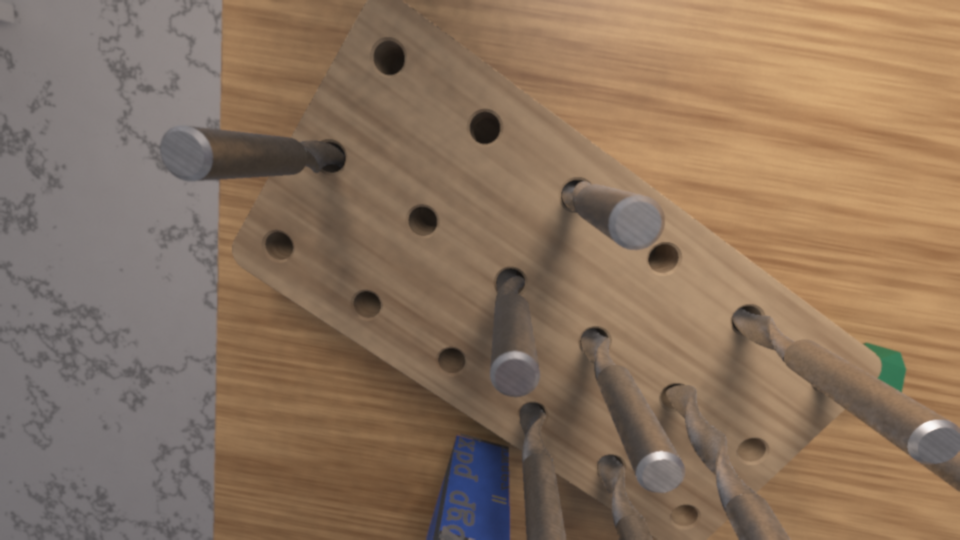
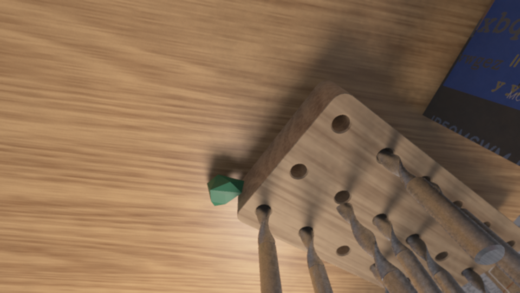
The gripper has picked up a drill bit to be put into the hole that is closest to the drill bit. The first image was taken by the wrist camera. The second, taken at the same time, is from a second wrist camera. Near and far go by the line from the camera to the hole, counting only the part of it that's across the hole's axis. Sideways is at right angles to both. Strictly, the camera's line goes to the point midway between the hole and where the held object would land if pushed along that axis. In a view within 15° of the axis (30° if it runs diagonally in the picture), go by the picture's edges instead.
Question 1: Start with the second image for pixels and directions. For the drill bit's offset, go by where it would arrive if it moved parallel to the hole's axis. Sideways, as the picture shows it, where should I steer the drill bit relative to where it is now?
Further right

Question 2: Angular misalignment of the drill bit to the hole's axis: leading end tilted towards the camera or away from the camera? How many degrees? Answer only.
1° away

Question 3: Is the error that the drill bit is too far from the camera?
Yes

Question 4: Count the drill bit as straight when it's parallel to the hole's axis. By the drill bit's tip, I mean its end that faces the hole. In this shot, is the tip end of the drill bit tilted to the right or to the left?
It's tilted to the left.

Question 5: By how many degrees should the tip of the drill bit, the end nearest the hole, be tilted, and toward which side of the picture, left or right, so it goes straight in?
5° to the right
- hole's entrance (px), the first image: [675, 397]
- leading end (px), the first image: [680, 390]
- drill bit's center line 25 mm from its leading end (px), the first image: [709, 442]
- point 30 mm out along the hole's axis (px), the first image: [717, 455]
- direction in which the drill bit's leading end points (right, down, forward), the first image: [0.12, -0.30, 0.95]
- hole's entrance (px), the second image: [342, 197]
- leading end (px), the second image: [343, 206]
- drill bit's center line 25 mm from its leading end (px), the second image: [365, 237]
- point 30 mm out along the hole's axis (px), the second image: [364, 237]
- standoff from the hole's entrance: 2.9 mm
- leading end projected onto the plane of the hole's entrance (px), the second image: [341, 202]
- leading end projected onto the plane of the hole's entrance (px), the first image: [676, 386]
